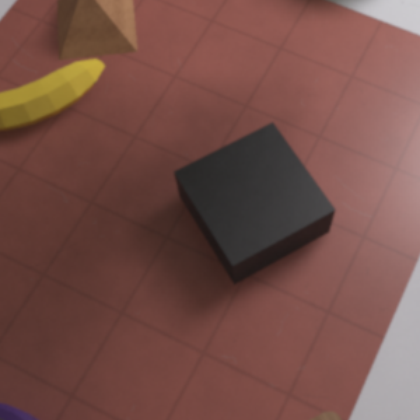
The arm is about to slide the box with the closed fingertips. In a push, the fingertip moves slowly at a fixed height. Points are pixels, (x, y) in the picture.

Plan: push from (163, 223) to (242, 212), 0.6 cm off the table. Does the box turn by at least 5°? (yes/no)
no
